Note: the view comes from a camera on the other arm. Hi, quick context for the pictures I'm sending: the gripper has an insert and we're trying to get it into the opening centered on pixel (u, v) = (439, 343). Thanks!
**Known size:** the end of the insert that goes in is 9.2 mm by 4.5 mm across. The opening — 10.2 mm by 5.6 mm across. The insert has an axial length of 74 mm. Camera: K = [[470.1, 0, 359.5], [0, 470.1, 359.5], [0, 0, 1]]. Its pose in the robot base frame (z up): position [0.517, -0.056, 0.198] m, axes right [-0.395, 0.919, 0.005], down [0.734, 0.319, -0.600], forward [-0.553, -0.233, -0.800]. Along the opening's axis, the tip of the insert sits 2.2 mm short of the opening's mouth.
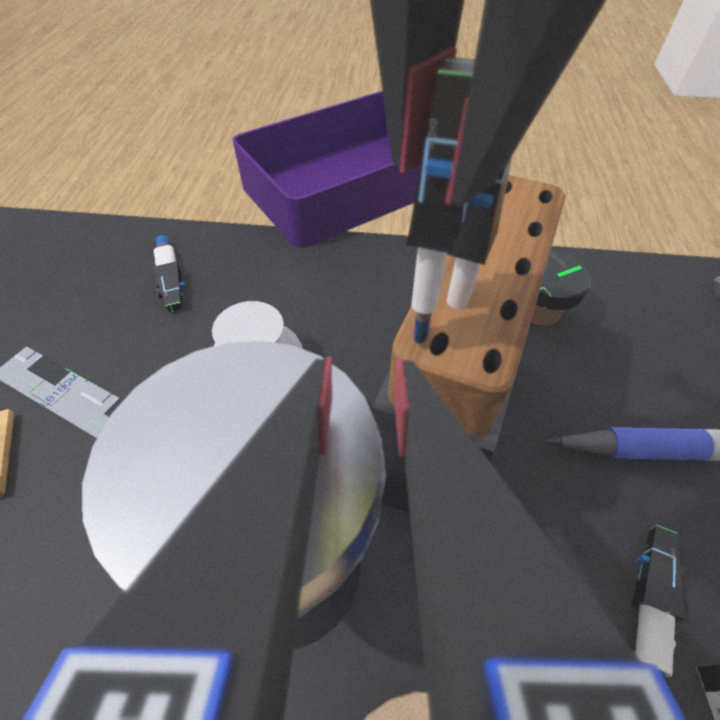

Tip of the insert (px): (421, 334)
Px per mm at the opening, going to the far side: 2.5
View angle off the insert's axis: 46°
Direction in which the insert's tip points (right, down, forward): [0.00, 0.67, 0.74]
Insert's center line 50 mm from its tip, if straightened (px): (445, 192)
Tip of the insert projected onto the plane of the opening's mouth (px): (420, 338)
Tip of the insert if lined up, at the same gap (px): (440, 339)

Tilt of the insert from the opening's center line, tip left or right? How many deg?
Right, 1°

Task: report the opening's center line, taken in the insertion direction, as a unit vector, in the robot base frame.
[0.00, 0.00, -1.00]

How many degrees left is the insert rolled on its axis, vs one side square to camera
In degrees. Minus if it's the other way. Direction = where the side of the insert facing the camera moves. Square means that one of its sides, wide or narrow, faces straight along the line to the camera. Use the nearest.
7

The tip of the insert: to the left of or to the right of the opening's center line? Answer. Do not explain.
Left

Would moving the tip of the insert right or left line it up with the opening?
Right

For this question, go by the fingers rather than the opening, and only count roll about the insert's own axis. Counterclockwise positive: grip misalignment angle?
+30°

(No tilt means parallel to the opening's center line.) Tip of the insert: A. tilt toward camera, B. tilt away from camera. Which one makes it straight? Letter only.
B

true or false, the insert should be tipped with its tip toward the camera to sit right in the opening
false

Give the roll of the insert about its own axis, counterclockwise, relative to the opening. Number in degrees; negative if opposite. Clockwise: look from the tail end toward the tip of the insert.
6
